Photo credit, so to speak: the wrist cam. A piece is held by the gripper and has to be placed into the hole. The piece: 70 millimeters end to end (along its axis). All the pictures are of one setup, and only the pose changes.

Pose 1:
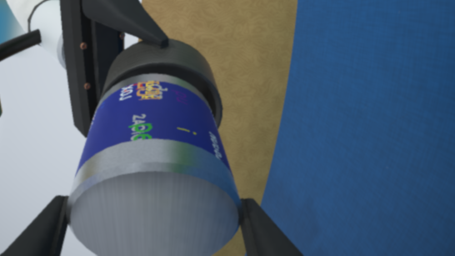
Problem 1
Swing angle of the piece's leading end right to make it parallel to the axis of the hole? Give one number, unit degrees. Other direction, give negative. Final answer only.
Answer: 1

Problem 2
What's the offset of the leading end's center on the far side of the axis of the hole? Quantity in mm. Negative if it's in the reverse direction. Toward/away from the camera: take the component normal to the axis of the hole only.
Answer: -3

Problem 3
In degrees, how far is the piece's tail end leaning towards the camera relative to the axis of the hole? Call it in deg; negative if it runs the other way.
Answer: 5

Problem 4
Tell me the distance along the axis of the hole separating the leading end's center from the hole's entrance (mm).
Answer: 11 mm

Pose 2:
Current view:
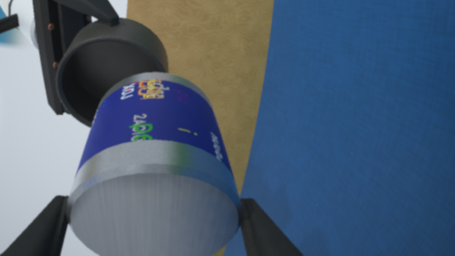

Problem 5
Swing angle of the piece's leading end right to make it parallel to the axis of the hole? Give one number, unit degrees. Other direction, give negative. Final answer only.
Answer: -1

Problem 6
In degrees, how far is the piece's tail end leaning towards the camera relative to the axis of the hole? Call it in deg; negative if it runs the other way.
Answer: 5

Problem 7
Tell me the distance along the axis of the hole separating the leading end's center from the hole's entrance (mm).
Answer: 29 mm

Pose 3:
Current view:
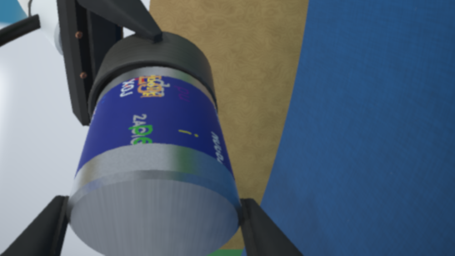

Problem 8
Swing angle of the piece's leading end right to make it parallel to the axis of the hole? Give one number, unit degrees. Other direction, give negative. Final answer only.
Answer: 3

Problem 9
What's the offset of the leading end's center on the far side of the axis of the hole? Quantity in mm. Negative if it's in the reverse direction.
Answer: -3

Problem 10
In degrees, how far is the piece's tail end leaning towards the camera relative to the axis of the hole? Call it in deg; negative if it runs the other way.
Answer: 5

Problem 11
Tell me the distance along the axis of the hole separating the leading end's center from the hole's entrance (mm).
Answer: 5 mm

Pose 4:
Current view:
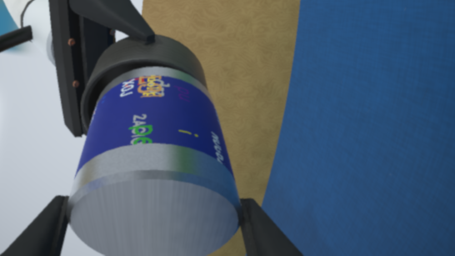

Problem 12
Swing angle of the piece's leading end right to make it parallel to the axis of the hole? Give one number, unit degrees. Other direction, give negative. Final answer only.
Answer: 1

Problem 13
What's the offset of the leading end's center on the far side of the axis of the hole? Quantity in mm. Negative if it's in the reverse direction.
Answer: -2

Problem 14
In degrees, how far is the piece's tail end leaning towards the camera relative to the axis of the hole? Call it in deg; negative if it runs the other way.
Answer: 0

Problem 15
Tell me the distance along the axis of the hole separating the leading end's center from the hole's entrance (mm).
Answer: 2 mm

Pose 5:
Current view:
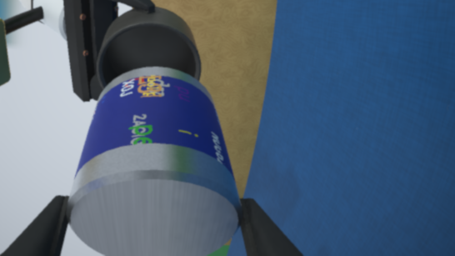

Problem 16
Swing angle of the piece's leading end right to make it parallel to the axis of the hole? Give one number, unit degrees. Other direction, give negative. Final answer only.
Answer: -1

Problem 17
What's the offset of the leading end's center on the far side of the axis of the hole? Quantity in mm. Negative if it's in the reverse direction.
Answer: -3

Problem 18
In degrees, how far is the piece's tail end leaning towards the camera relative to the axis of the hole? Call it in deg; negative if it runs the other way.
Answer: 2

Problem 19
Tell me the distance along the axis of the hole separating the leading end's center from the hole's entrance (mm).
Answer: 53 mm

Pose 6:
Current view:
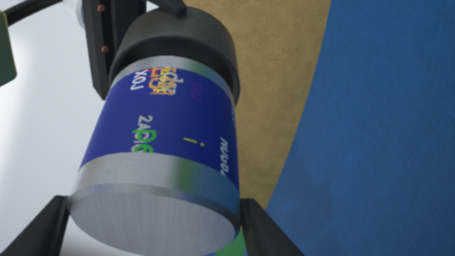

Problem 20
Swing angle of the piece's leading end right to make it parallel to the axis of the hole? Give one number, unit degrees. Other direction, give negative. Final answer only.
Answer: 0

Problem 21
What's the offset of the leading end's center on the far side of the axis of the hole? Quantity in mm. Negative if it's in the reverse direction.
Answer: 0

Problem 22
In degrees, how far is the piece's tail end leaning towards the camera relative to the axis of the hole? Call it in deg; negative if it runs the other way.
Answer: 0

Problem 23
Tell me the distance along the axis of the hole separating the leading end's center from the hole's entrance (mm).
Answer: 10 mm
